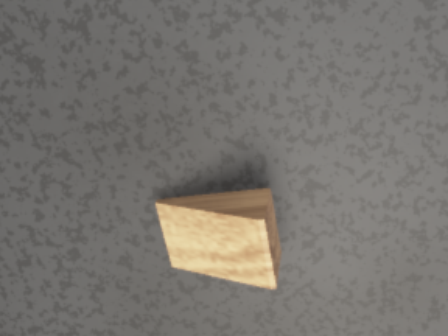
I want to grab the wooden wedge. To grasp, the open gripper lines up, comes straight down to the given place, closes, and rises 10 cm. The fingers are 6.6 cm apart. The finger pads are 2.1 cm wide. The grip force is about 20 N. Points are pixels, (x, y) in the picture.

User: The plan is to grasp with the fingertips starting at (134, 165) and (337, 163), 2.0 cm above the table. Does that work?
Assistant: No.
